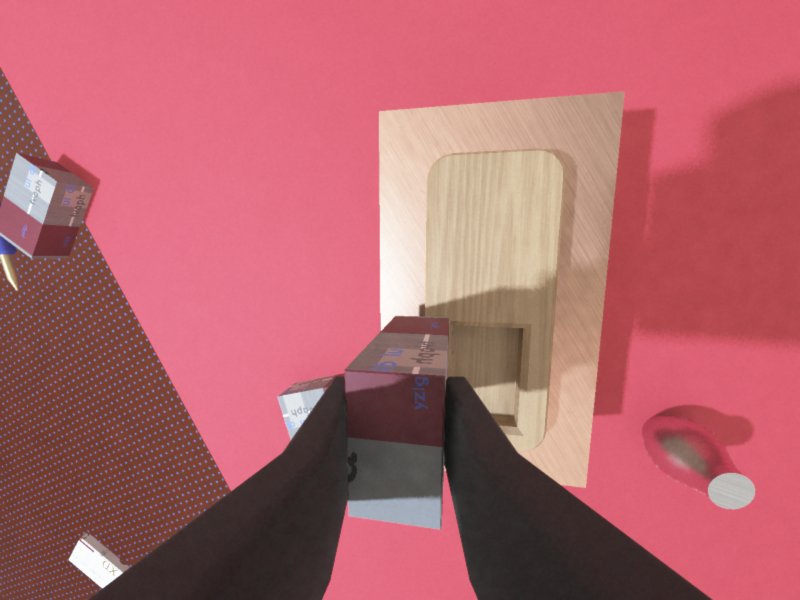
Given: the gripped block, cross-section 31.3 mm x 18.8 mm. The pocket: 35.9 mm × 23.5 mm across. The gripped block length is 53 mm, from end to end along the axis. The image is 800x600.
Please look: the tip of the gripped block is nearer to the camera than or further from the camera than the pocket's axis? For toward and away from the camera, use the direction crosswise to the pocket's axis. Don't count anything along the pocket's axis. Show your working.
Tip at (421, 359), pocket at (485, 378)
Gap along the axis ≈ 0.2 mm
Pushed straight in, it lands at (421, 359)
Its miss has a component of 15.4 px nearer to the camera
Scale that way ≈ 2.73 px/mm
Offset = 15.4 / 2.73 = 5.6 mm
Final answer: nearer
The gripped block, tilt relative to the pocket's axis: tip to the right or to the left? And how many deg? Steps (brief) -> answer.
Tip at (421, 359)
50 mm back along its center line: (396, 442)
If it were straight, that would be at (394, 442)
The difference has a component of 1.8 px to the right
At about 4.96 px/mm, that's 1.8 / 4.96 = 0.4 mm
Its rear end leans asin(0.4 / 50) = 0° that way
Final answer: 0 degrees
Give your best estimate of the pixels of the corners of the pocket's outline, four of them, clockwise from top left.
(452, 326), (524, 329), (518, 430), (450, 423)
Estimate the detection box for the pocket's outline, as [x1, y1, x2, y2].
[450, 326, 524, 430]
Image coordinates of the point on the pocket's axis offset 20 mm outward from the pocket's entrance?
(492, 406)
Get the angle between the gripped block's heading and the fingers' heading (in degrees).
10 degrees
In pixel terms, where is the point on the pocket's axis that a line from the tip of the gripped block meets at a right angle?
(485, 379)
